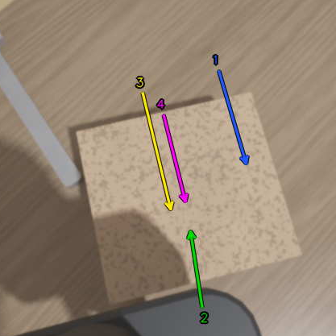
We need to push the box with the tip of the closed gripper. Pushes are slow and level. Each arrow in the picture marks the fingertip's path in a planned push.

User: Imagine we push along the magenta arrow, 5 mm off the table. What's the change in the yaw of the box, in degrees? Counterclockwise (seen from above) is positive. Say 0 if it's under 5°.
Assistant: 0
